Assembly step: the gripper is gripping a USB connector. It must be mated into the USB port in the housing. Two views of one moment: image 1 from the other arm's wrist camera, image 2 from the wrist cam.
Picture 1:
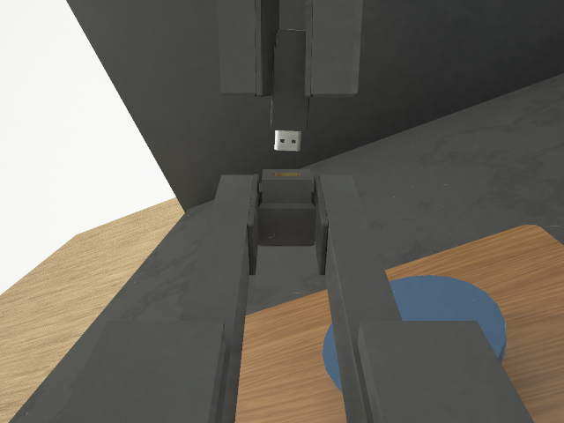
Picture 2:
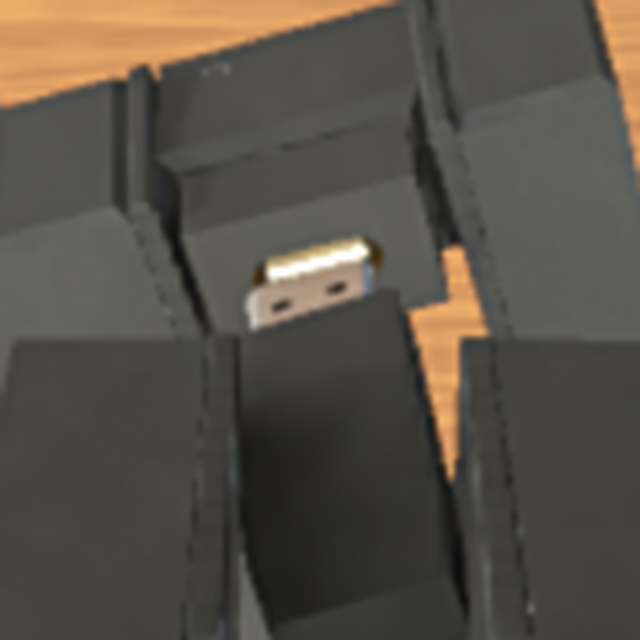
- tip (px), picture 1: (287, 150)
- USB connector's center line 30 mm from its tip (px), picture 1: (293, 51)
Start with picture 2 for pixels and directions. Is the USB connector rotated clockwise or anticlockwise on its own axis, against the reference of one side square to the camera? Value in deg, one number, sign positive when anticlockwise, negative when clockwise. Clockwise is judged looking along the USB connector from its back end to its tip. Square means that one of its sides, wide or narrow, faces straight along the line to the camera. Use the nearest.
+8.8
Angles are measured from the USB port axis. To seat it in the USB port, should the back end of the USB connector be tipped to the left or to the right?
left
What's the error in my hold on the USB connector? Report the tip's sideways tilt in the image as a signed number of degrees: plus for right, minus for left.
-3.1°
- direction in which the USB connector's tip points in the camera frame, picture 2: [-0.09, -0.60, 0.79]
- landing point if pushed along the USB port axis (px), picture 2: (306, 229)
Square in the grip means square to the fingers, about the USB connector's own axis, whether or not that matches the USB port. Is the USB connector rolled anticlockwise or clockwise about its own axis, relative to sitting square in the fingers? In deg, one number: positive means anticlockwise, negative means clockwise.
+17.5
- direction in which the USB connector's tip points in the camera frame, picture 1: [-0.06, 0.90, 0.43]
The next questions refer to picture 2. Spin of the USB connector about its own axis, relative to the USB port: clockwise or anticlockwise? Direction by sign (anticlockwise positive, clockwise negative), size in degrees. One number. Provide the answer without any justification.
+1.5
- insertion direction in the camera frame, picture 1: [0.00, 0.90, 0.43]
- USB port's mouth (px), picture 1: (286, 174)
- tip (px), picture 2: (310, 286)
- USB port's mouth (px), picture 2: (317, 269)
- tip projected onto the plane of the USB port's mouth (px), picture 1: (287, 171)
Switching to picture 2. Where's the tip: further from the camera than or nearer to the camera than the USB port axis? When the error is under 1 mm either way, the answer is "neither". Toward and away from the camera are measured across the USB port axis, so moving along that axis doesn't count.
nearer
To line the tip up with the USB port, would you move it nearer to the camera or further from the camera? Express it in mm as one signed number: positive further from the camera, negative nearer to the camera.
+3.1
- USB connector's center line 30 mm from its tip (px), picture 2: (358, 568)
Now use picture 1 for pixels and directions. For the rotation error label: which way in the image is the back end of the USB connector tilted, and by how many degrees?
Right, 3.2°
